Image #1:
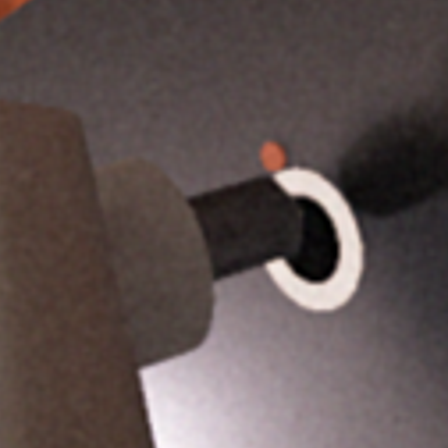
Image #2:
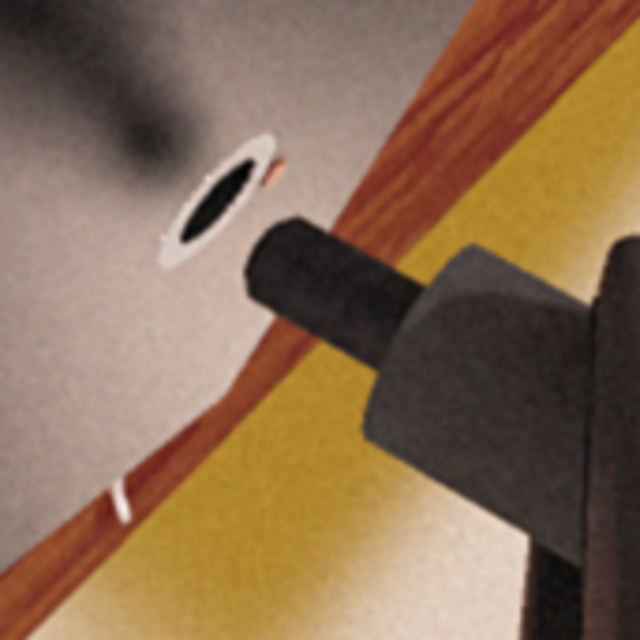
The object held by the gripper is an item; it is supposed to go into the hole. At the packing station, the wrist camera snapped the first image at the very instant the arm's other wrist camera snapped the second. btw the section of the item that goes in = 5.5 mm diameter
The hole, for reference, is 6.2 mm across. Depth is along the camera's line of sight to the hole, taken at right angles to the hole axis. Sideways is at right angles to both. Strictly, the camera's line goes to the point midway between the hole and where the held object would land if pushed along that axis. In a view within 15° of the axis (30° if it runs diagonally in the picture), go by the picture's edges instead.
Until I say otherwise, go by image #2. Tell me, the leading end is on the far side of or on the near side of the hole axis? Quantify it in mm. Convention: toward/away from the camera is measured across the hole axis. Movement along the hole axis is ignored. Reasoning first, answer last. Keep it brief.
Image #2: leading end at (264, 251), hole at (217, 200)
Image #1: leading end at (283, 213), hole at (307, 238)
Let g be the gap along the axis, d the offset away from image #2's camera, and s the offset downward in image #2
s ≈ 0.6 mm
In image #2 it looks 3.9 mm out along the axis: 0.97 g + 0.26 d = 3.9
In image #1 it looks -1.9 mm across the axis (down is positive): -0.88 d + 0.47 s = -1.9
Solving: g = 3.4 mm, d = 2.5 mm
Answer: 2.5 mm to the far side
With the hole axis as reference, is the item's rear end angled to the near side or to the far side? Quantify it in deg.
8° to the near side
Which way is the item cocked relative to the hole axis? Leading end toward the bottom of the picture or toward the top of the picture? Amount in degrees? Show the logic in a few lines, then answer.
Leading end at (264, 251)
20 mm back along its center line: (562, 419)
If it were straight, that would be at (535, 468)
The difference has a component of 54.2 px toward the top of the picture
At about 18.63 px/mm, that's 54.2 / 18.63 = 2.9 mm
Its rear end leans asin(2.9 / 20) = 8° that way, so its leading end points toward the bottom of the picture
Answer: 8° down
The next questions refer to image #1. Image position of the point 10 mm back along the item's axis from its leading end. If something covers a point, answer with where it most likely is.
(168, 249)
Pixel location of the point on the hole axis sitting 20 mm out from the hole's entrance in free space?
(101, 288)
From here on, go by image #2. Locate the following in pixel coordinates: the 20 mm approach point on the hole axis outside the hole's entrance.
(493, 420)
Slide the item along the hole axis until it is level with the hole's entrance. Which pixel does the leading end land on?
(219, 215)
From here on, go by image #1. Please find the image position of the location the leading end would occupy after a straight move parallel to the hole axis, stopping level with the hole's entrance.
(315, 206)
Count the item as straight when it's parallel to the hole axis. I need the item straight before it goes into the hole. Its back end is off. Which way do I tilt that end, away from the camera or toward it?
Toward the camera.
